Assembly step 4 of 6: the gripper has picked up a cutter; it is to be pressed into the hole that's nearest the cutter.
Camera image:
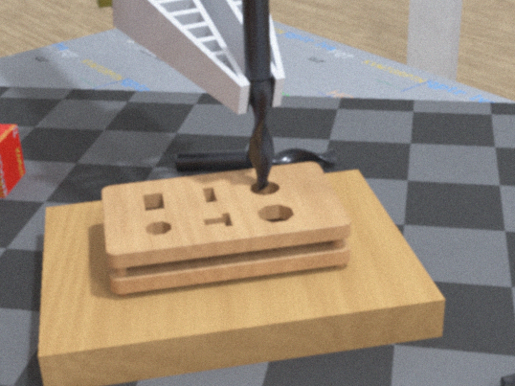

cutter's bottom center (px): (262, 185)
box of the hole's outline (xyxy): [249, 181, 279, 195]
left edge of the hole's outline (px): (249, 188)
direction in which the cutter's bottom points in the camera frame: [0.05, 0.90, 0.43]
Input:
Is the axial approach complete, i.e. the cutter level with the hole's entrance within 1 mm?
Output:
yes
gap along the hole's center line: 0 mm
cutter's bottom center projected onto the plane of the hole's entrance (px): (262, 186)
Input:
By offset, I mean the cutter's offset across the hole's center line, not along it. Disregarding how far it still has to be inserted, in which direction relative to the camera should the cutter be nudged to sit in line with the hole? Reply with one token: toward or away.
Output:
toward
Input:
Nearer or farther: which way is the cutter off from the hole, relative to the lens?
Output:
Farther
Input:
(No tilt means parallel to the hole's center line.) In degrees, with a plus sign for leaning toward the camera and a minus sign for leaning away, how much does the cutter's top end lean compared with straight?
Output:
-3°
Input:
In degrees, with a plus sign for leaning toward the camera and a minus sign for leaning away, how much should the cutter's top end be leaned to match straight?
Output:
+3°
